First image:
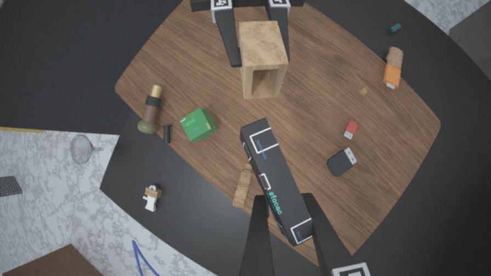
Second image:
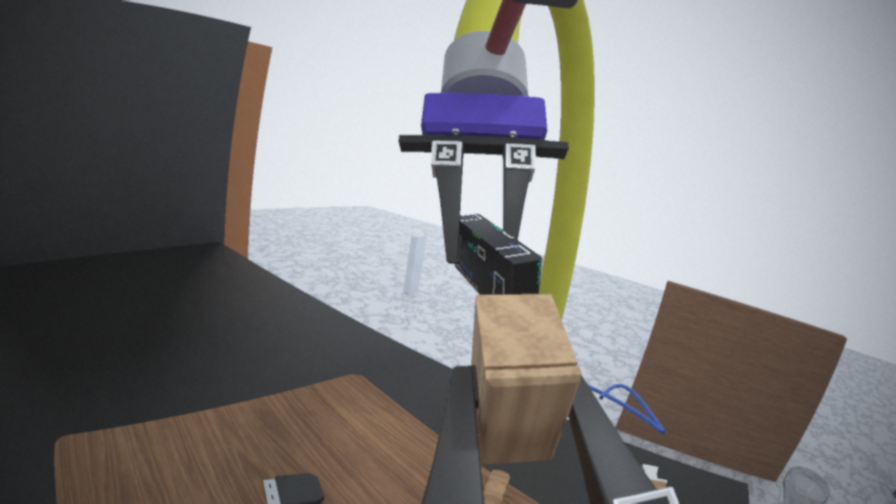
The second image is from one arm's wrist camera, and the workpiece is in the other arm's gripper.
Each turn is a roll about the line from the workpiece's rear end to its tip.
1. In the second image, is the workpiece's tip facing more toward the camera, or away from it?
Toward
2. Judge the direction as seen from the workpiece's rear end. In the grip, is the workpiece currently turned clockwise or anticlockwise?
Clockwise
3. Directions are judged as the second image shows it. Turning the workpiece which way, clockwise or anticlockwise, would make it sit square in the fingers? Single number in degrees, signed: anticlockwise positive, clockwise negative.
-2
